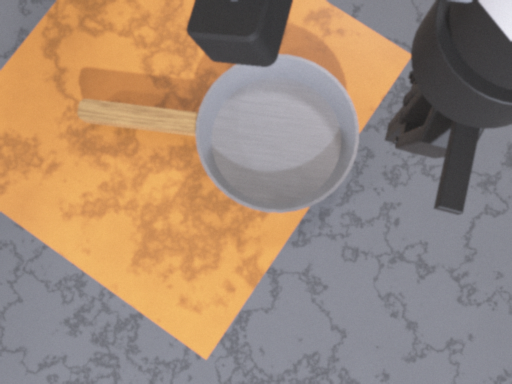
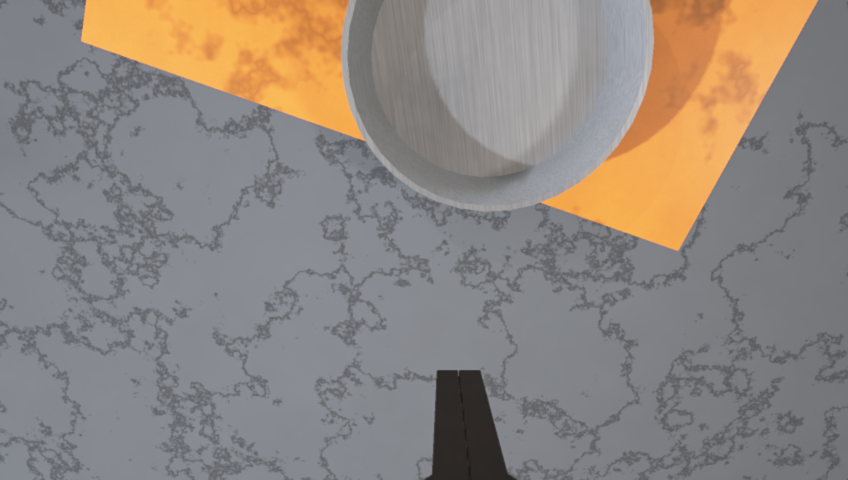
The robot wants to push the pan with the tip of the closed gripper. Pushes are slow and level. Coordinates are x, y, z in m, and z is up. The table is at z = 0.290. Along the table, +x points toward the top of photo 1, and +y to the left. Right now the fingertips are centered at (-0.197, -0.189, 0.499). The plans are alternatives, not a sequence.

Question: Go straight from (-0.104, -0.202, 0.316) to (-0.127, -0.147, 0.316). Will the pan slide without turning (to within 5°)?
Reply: Yes

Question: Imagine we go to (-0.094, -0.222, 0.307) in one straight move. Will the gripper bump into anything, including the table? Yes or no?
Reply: No

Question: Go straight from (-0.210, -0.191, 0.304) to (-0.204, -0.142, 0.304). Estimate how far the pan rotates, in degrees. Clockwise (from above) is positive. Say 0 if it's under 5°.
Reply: 14
